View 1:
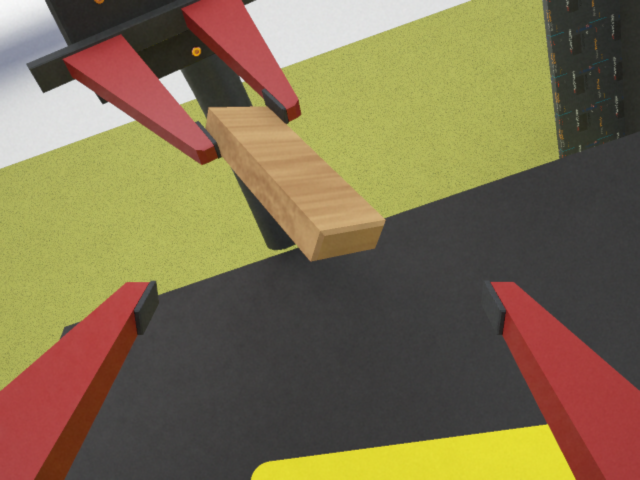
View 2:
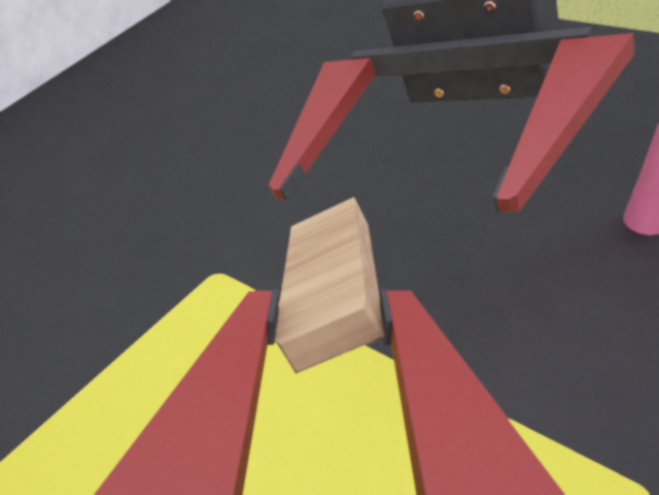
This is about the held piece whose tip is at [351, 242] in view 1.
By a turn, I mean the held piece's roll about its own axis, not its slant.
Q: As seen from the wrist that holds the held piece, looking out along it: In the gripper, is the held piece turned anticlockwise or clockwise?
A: Anticlockwise
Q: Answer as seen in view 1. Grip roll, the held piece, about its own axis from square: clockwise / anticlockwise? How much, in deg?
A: Clockwise, 26.4 degrees
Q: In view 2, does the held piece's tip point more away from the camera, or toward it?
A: Away
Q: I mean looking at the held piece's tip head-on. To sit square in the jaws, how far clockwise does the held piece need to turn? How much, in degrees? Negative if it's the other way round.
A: -26.4
